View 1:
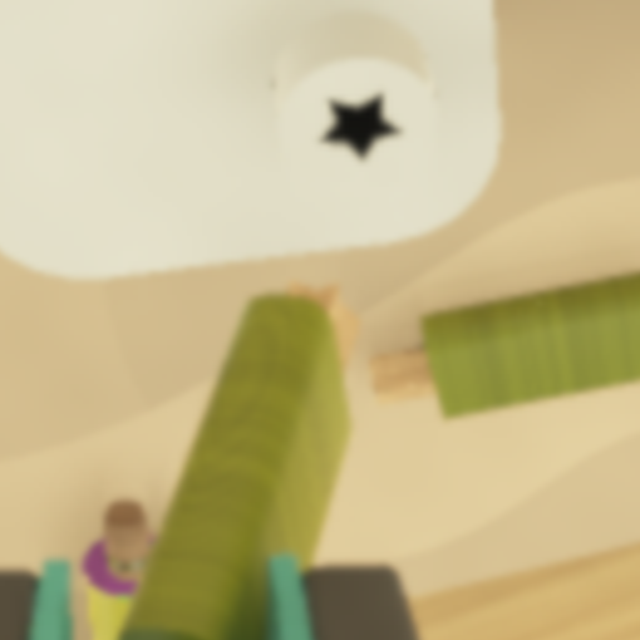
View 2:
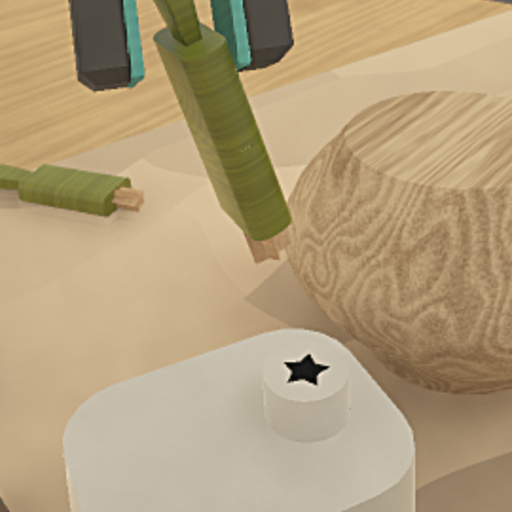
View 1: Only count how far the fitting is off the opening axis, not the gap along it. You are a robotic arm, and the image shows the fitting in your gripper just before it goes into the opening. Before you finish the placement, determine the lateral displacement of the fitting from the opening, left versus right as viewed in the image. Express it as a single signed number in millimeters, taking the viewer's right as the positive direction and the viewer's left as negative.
-5.2 mm
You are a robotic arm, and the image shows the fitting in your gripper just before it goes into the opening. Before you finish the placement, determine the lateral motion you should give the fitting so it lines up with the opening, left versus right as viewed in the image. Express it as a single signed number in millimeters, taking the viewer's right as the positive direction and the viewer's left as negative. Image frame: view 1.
+5.2 mm
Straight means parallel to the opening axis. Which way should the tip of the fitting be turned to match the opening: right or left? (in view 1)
Left
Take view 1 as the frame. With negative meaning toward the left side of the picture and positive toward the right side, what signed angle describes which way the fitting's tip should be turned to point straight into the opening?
-16°
